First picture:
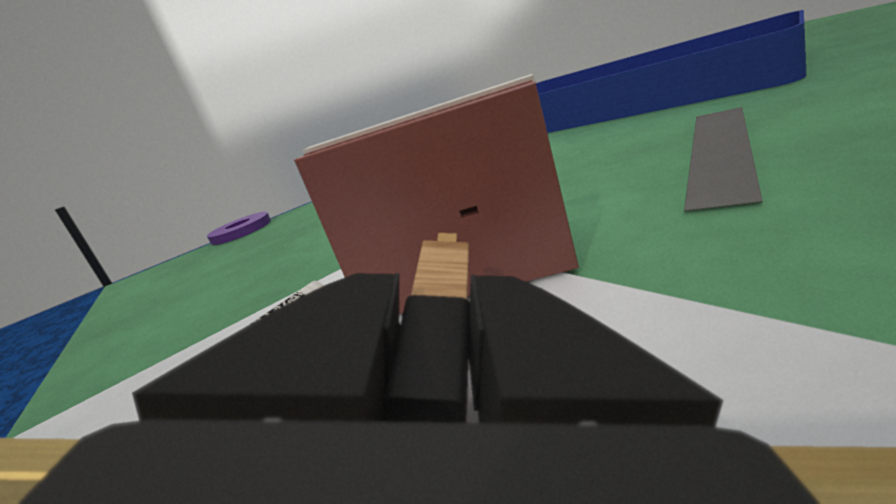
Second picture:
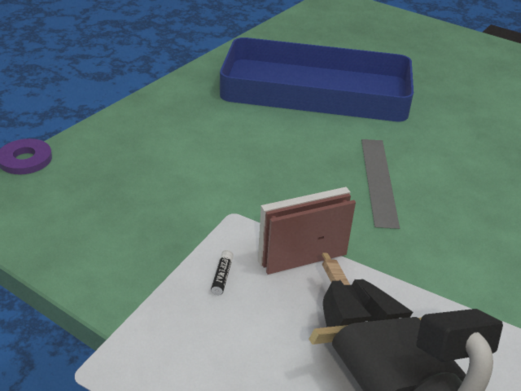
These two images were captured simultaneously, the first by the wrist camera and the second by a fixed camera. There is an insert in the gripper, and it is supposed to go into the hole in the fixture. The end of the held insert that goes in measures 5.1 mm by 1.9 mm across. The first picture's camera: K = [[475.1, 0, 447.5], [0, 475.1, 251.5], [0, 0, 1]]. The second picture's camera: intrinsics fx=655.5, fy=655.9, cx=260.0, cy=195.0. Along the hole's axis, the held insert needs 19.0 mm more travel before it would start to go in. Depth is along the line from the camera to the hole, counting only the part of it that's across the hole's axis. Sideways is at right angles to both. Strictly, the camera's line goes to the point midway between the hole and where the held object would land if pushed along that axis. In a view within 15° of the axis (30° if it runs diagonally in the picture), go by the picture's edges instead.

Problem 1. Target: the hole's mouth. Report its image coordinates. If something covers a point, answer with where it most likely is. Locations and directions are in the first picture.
(469,211)
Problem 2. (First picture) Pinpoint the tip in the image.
(447,236)
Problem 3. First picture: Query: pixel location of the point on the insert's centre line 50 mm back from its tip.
(432,357)
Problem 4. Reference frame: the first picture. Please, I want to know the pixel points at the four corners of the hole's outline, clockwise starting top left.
(459,210), (476,205), (479,213), (461,218)
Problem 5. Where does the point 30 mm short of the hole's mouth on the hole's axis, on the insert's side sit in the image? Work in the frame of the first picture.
(467,246)
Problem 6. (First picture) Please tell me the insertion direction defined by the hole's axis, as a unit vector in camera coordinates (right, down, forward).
[0.06, -0.37, 0.93]
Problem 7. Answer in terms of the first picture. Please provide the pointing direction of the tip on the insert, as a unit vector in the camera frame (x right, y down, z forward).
[0.06, -0.48, 0.88]
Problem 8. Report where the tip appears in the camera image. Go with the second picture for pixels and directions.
(324,253)
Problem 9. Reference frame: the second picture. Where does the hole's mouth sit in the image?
(320,237)
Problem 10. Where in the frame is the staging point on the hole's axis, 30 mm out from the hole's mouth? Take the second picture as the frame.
(337,261)
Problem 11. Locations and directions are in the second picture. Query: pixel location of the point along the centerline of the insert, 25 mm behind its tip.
(337,277)
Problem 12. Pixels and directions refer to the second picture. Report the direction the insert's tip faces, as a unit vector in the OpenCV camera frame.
[-0.33, -0.68, 0.66]
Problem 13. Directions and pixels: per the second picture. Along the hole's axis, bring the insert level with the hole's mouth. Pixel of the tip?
(314,239)
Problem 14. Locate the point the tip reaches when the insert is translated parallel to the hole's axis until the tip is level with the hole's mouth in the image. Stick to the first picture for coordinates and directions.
(450,215)
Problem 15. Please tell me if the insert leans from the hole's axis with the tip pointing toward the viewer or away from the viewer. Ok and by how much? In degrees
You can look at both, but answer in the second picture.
toward, 5°
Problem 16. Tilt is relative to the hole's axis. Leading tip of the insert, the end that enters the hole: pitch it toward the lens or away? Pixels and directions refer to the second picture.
Away
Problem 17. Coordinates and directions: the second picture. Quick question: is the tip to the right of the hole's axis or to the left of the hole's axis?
left
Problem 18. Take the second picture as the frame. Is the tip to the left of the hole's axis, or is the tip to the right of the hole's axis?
left
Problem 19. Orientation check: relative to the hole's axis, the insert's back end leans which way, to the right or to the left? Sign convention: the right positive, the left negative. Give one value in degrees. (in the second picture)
-5
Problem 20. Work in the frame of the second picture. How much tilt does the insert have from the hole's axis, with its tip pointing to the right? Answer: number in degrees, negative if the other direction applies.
5
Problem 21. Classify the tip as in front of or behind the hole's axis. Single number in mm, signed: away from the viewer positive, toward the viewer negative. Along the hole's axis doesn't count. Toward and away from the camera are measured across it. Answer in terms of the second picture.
-3
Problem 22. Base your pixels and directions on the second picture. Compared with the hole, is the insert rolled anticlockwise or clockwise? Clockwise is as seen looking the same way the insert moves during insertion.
clockwise
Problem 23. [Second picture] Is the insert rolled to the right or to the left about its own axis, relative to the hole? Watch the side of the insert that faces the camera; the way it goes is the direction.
right
